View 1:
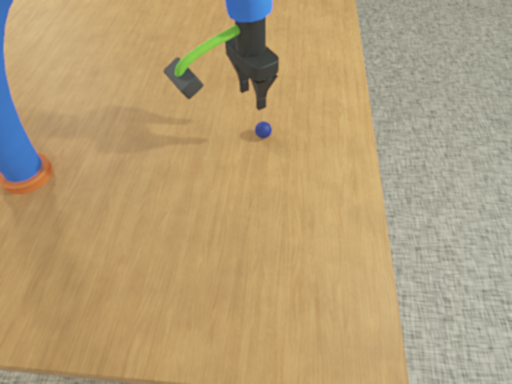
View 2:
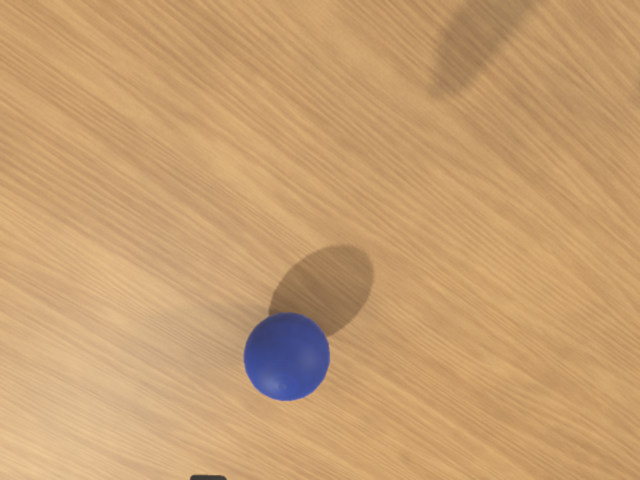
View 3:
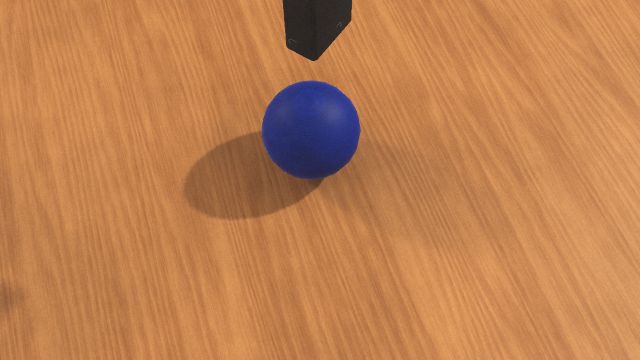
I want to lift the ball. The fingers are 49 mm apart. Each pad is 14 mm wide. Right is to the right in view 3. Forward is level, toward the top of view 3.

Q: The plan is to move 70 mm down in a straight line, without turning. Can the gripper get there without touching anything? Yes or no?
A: No
